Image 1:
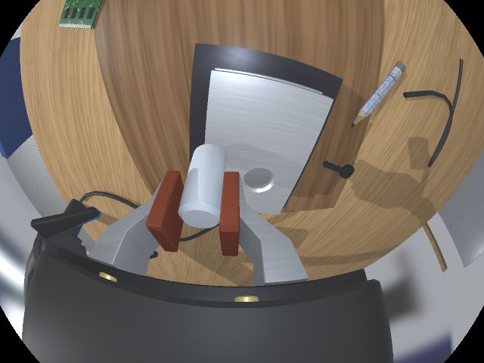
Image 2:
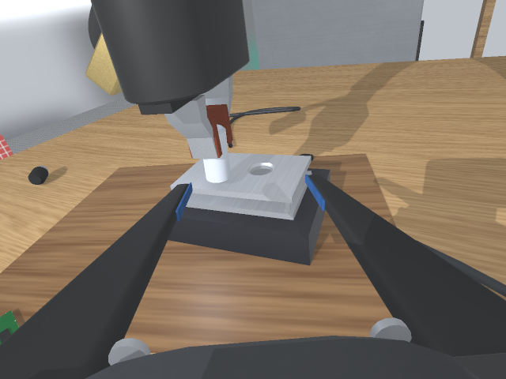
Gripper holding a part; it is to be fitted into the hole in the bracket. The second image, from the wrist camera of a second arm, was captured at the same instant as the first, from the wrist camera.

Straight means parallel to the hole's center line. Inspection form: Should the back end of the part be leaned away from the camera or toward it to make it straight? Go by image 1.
The back end should be leaned 4° toward the camera.
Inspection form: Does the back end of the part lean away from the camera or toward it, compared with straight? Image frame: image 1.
The back end leans 4° away from the camera.
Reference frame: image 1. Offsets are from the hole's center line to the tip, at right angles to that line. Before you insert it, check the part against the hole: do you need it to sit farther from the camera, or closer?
Farther
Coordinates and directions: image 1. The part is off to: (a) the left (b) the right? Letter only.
a
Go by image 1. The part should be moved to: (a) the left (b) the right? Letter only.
b
